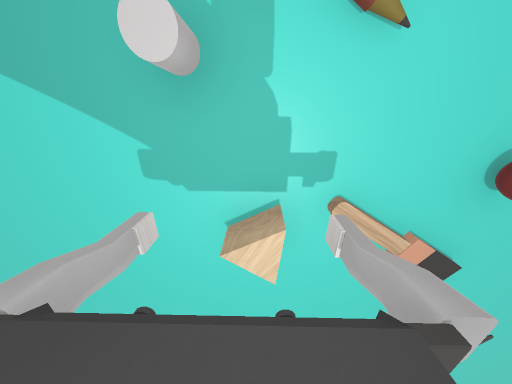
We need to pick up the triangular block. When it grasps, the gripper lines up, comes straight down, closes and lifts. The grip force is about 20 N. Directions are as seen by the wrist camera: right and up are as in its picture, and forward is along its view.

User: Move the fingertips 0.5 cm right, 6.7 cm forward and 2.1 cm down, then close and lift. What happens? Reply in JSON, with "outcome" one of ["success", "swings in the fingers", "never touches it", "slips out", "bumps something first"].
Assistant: {"outcome": "success"}

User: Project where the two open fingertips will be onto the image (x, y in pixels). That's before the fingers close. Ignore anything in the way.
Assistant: (199, 233) and (305, 234)

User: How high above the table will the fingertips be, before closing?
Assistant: 1.1 cm
